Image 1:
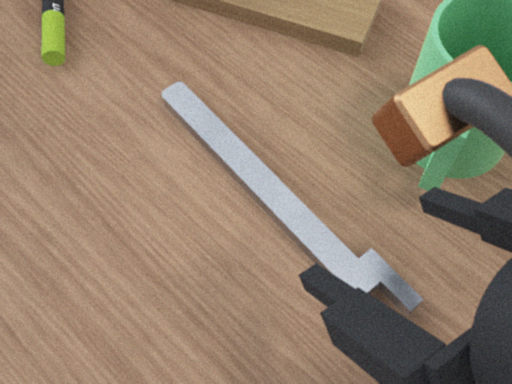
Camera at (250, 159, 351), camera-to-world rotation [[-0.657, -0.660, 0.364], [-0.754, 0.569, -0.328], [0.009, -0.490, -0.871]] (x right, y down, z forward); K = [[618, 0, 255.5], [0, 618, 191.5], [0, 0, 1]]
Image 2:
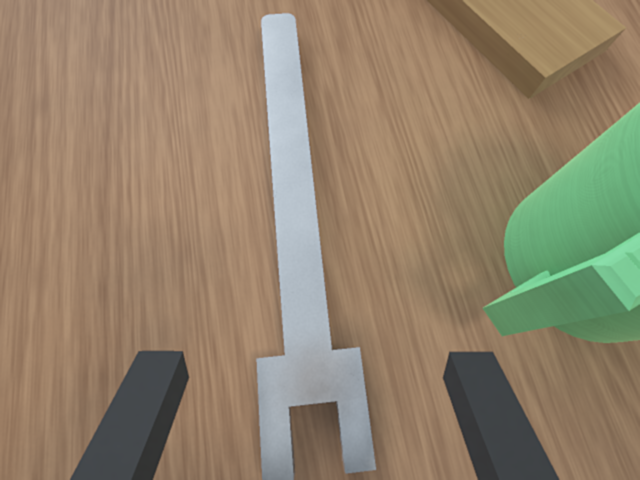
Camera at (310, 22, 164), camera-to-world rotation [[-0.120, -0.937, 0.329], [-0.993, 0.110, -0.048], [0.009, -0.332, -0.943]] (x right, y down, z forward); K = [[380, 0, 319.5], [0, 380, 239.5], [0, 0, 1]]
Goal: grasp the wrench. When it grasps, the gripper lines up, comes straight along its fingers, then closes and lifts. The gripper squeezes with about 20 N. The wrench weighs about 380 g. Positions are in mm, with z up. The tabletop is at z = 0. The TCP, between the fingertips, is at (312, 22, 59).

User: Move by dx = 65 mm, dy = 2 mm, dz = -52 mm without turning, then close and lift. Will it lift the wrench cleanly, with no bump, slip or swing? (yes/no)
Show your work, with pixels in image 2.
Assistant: Open fingertips: (219, 215) and (371, 215)
Their height above the table: 8 mm
Way in: clear.
The fingers overlap it by 11 mm from their tips.
Width at the pads: 18 mm
Once gripped, the pads press on it about 10° from head-on.
Weight: about 380 g
Center of mass: (296, 221)
The pads can hold that.
Answer: yes

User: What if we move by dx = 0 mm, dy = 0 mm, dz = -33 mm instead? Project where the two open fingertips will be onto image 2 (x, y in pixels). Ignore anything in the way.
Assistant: (218, 364) and (414, 365)

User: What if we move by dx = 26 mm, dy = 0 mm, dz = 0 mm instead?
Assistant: (186, 268) and (424, 269)

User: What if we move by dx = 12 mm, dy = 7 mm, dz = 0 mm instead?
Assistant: (160, 320) and (409, 321)
